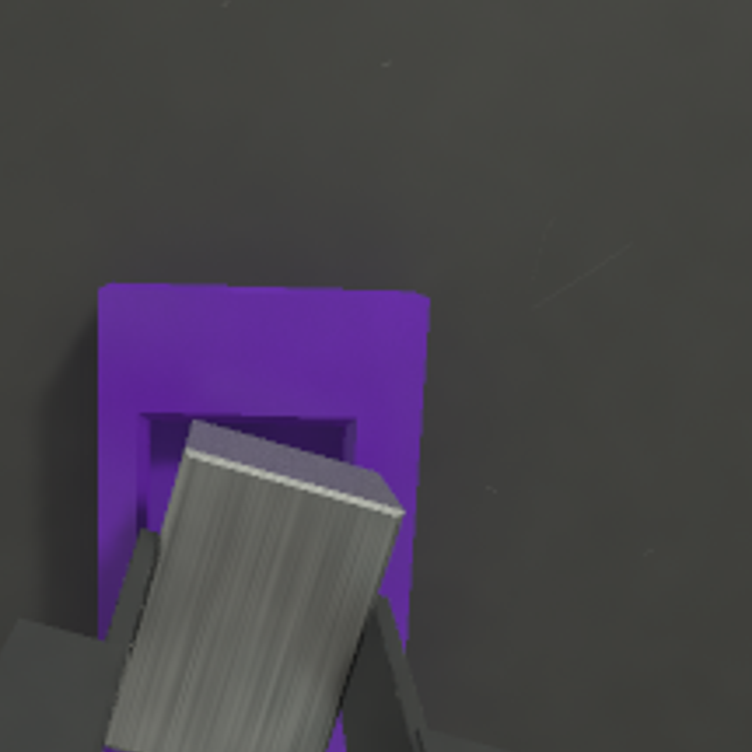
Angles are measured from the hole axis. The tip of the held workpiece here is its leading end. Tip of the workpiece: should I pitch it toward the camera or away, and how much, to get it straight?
Toward, 3°
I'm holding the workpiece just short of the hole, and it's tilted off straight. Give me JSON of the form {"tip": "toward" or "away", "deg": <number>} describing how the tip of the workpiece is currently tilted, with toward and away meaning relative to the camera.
{"tip": "away", "deg": 3}
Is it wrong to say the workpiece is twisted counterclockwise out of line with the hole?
Yes
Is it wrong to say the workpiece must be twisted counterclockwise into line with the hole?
No
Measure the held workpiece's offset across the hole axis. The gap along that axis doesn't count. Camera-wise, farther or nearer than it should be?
Nearer
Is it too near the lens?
Yes
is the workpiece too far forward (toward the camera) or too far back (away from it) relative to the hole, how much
too far forward, 1.4 mm
